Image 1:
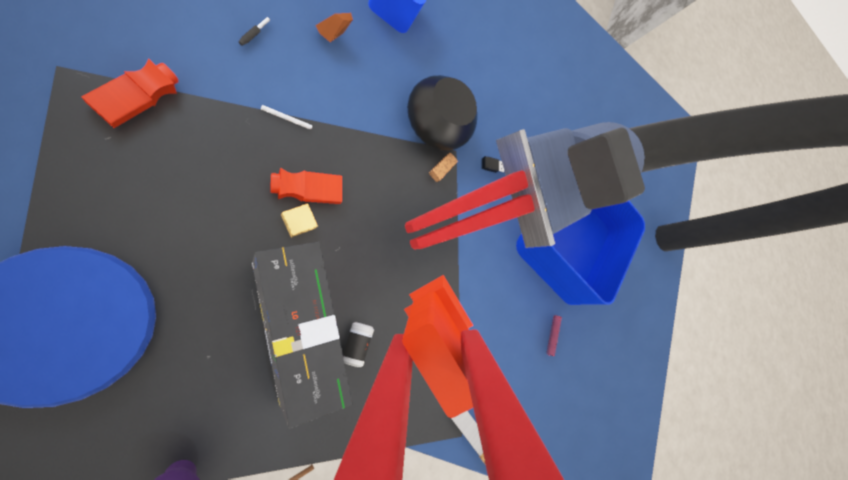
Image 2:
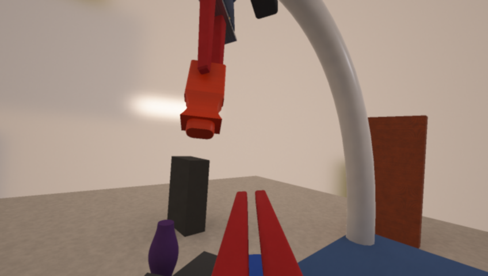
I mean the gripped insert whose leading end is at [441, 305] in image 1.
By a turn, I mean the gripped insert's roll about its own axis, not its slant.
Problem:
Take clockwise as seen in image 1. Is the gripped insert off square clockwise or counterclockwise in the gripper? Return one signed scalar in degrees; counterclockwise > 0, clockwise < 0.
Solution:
27

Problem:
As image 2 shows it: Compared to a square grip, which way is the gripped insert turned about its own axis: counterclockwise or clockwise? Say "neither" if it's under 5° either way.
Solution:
Clockwise

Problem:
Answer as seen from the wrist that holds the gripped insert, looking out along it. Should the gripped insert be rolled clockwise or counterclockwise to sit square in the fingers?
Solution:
Clockwise
